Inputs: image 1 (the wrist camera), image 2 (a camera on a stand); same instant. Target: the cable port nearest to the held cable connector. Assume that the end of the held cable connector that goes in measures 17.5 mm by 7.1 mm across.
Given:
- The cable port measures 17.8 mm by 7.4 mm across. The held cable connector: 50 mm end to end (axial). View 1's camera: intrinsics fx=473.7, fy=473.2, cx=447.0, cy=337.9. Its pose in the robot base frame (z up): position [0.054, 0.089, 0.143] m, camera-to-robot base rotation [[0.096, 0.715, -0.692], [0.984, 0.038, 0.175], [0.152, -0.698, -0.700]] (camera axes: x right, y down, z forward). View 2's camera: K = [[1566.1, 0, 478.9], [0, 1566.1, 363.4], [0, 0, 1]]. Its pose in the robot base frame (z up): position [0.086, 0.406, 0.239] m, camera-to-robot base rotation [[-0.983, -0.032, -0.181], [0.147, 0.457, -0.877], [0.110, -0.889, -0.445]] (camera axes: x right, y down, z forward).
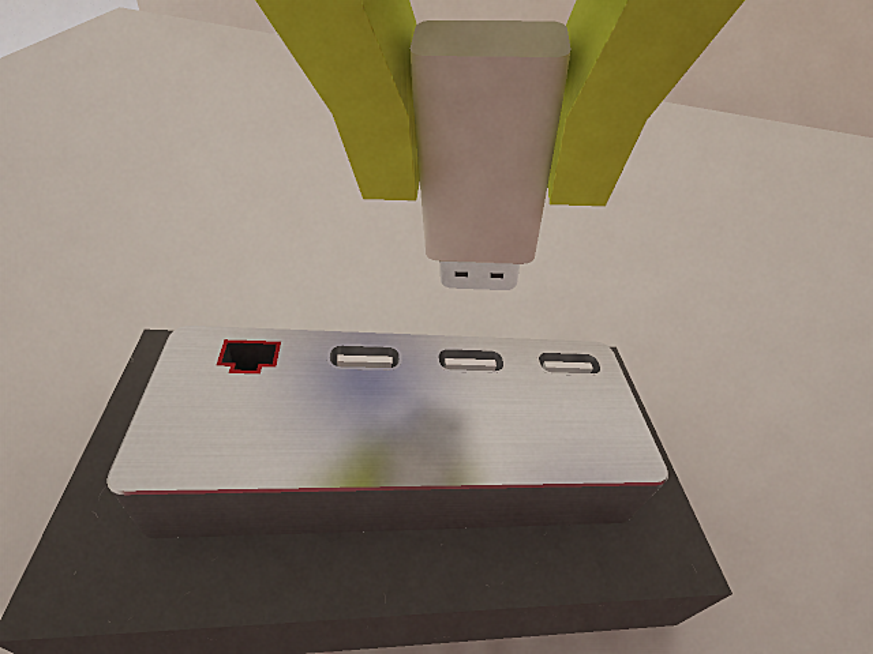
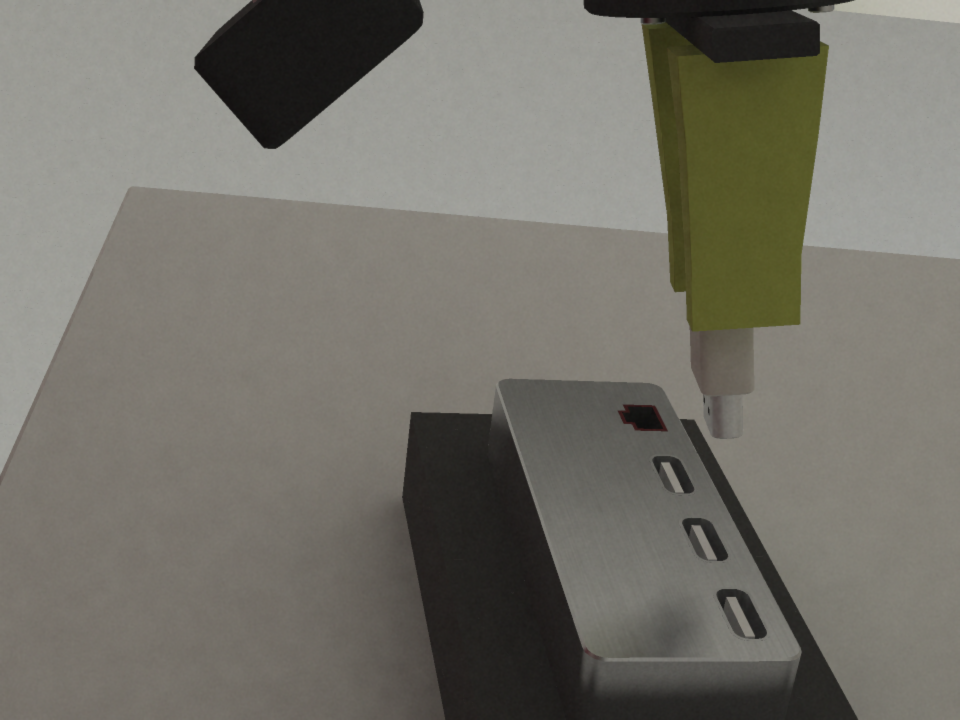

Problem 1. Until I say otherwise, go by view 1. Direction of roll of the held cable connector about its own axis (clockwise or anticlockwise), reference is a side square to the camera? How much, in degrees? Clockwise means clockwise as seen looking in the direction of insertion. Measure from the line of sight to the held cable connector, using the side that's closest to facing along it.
0°
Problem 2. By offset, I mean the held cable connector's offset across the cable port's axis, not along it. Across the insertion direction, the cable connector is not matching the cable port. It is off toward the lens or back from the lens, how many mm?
Toward the lens, 0.9 mm.
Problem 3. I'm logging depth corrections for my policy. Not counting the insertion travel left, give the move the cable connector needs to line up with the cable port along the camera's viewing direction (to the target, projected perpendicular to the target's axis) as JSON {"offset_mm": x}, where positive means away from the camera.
{"offset_mm": 0.9}
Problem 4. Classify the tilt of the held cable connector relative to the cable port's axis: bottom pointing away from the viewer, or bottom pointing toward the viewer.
away
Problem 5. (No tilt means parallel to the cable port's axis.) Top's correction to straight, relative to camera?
12° away from the camera.
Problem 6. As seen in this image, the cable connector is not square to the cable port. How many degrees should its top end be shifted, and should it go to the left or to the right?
8 degrees, to the right
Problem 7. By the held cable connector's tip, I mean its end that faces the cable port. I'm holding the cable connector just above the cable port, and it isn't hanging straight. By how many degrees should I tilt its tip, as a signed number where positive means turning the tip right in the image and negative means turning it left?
-8°
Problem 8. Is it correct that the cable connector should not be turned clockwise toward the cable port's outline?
Yes
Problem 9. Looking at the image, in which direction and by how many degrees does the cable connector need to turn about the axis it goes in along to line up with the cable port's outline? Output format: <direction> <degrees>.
counterclockwise 9
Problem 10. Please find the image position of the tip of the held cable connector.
(478, 278)
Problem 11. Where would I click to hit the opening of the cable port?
(471, 360)
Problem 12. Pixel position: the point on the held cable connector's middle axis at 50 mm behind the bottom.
(489, 40)
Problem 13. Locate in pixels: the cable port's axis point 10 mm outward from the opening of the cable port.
(478, 334)
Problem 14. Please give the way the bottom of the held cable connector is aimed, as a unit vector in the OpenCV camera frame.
[0.02, 0.58, 0.82]
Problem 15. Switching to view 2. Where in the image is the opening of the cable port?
(704, 539)
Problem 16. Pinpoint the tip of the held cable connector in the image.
(723, 425)
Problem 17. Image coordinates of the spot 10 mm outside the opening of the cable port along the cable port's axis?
(712, 501)
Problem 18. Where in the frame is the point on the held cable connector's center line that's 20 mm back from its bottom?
(720, 339)
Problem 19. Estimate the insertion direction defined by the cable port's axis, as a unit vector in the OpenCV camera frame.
[-0.11, 0.89, 0.44]
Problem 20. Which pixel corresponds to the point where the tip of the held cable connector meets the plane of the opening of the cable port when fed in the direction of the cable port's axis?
(701, 530)
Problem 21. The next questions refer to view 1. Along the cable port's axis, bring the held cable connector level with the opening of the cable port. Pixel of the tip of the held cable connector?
(458, 359)
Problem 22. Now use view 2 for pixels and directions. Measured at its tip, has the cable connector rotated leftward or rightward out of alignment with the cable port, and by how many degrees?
Rightward, 12°
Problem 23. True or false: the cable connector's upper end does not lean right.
true
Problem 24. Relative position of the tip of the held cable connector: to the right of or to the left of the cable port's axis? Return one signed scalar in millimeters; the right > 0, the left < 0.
-1.1
